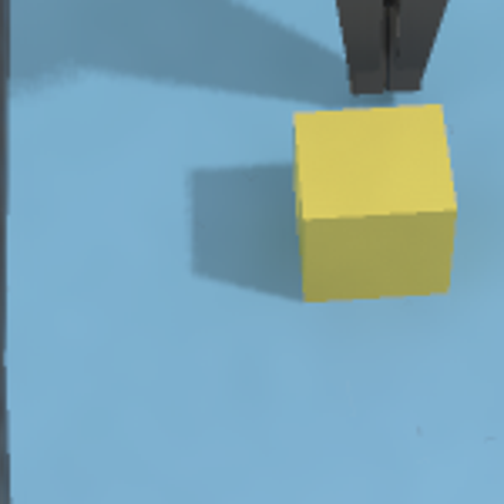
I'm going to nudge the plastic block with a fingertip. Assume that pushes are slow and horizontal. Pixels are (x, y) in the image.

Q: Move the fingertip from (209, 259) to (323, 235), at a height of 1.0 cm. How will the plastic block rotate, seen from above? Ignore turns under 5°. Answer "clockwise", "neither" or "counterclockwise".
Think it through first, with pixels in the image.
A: In the image, it goes mostly right.
The center of mass is at (372, 204). Projected to the push's height, it's at (371, 224).
The push's line passes through the center of mass.
Pushing right, through the center of mass, slides it with almost no turn.
Answer: neither
